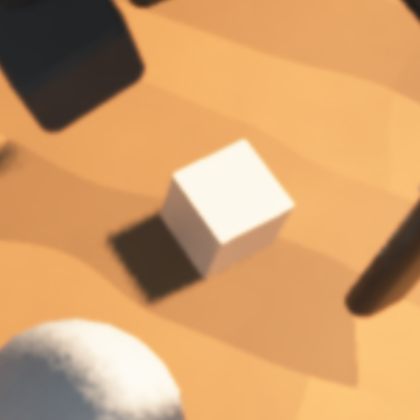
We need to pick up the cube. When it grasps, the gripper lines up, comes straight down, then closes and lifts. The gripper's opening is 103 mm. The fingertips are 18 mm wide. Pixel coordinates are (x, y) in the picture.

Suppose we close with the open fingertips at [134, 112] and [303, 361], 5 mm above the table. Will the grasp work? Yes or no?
Yes
